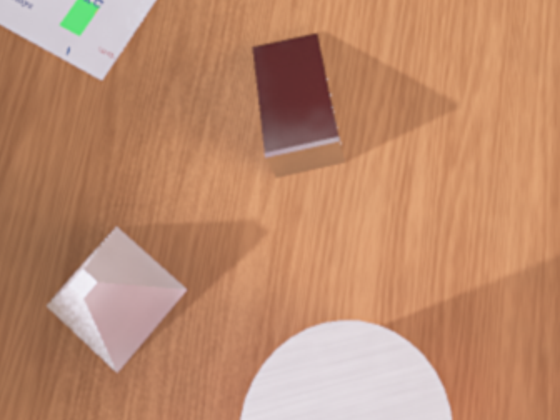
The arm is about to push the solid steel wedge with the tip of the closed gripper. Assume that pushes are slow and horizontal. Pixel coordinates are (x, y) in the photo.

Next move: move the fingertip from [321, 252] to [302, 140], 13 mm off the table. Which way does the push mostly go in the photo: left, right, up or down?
up

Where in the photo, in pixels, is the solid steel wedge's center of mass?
[298, 115]

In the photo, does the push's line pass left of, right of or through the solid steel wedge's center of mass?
Through it

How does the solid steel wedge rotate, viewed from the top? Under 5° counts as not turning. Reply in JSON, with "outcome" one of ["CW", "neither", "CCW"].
{"outcome": "neither"}
